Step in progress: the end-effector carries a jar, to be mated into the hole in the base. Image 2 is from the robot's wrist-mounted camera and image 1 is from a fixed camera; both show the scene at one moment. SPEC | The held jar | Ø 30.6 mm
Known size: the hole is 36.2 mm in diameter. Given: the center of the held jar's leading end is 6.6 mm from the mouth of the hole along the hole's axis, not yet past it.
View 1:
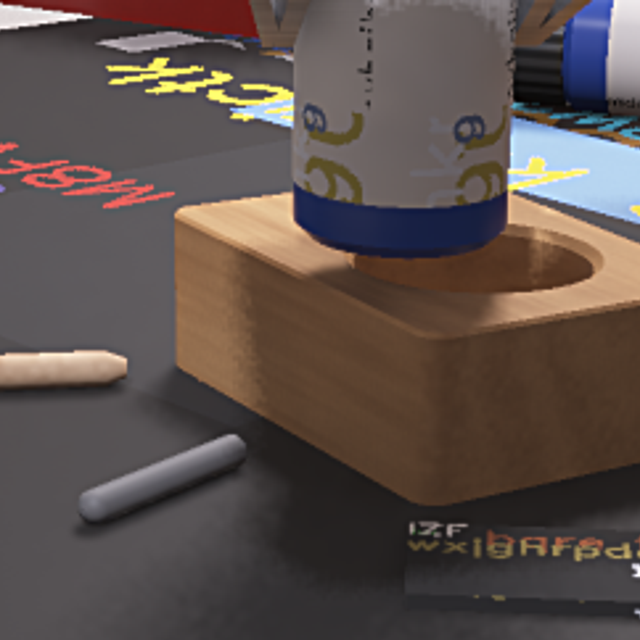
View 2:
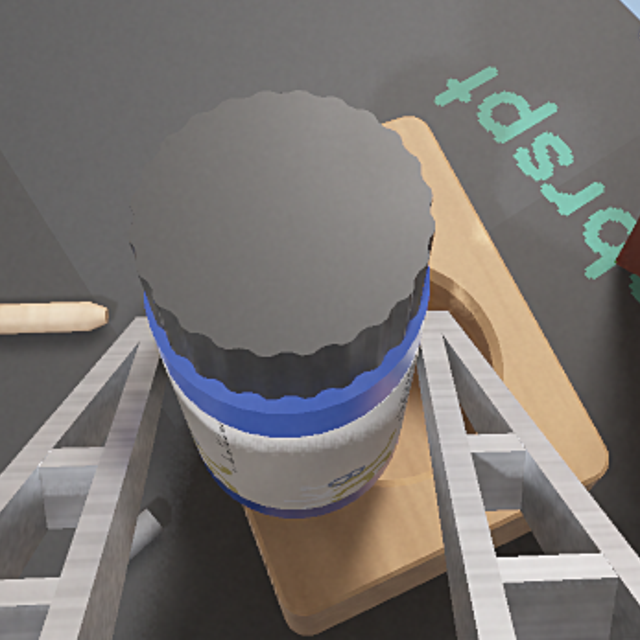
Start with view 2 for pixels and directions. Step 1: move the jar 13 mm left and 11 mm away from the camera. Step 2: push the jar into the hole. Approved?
No. That move goes the wrong way. Shift the jar 13 mm right and 11 mm away from the camera. Then guide it straight in.

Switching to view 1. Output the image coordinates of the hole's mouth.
[474, 255]

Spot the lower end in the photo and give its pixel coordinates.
[400, 232]

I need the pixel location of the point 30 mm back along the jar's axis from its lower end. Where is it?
[404, 22]

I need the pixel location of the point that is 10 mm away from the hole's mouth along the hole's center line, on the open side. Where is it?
[476, 189]

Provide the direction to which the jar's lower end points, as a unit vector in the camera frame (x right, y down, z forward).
[-0.05, 0.91, 0.41]

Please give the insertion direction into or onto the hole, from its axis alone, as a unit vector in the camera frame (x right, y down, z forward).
[-0.05, 0.91, 0.41]

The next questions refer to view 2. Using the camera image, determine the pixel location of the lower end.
[299, 417]

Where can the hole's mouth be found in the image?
[384, 366]

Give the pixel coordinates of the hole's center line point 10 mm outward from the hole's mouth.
[387, 343]

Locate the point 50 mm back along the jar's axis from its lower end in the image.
[288, 276]

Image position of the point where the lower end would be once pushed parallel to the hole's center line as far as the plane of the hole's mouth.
[300, 430]

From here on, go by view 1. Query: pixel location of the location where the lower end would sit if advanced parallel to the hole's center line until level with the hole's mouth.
[399, 277]

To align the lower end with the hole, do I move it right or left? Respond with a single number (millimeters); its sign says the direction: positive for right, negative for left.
11

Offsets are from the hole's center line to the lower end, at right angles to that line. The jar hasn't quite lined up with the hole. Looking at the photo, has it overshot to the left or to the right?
It has overshot to the left.

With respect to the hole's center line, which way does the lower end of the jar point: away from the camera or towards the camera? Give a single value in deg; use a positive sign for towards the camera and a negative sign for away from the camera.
0
